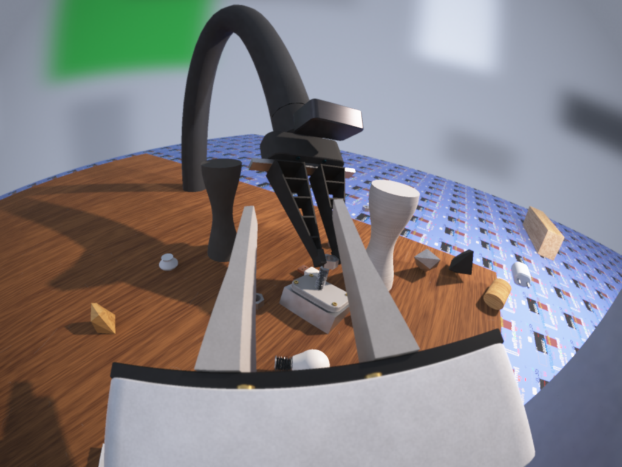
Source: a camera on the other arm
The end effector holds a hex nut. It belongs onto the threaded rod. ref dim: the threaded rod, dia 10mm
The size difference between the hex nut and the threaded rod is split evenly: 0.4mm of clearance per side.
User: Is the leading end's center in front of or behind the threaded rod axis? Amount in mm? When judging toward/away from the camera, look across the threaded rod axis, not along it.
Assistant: Unclear from this view: somewhere between 5.0 mm in front and 5.0 mm behind. I'd look again from closer, or from another side.

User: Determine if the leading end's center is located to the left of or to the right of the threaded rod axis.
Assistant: Right

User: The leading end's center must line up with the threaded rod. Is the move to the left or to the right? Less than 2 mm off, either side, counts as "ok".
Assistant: Left

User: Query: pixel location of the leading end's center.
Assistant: [328, 265]

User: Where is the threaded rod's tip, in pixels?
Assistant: [324, 268]

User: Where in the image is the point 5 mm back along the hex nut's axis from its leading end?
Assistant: [329, 261]

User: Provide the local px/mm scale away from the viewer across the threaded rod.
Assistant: 0.4

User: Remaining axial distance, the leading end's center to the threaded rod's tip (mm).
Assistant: 3.4 mm

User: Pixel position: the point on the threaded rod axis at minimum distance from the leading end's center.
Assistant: [325, 265]

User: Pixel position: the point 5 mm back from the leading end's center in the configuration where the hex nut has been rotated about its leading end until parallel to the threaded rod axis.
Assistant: [329, 261]

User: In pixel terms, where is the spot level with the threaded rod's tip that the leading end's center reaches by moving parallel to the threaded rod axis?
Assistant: [327, 268]
